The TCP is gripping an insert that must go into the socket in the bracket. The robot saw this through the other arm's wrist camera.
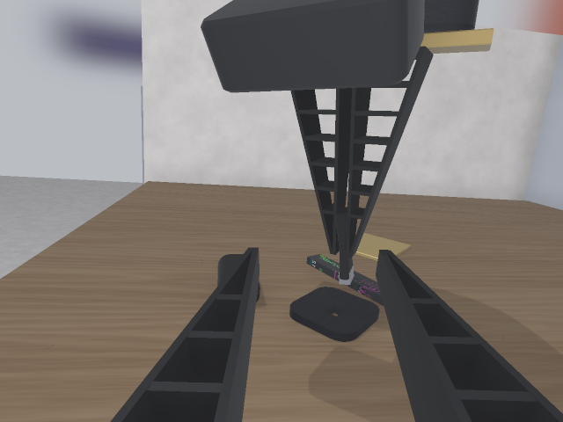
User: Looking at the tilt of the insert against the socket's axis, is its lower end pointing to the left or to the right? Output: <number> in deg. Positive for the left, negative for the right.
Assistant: -8
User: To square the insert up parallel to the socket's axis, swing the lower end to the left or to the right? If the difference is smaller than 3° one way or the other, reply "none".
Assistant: left
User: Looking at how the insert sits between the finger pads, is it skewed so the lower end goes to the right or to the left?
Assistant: right
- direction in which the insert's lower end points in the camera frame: [0.14, 0.87, 0.48]
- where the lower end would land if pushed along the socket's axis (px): [342, 311]
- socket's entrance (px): [335, 311]
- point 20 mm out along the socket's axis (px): [338, 283]
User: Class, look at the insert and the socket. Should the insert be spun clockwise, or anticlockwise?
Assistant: clockwise
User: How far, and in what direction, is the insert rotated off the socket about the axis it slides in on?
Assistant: 13 degrees counterclockwise
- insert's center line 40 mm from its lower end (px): [343, 227]
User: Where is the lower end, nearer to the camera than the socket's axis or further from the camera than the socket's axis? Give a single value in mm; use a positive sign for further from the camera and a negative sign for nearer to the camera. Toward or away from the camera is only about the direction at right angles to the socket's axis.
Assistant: 1
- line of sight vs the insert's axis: 49°
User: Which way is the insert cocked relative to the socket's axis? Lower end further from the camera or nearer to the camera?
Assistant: further
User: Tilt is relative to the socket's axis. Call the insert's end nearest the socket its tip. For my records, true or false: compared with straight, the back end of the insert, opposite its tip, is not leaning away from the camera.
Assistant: True
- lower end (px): [347, 279]
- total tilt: 19°
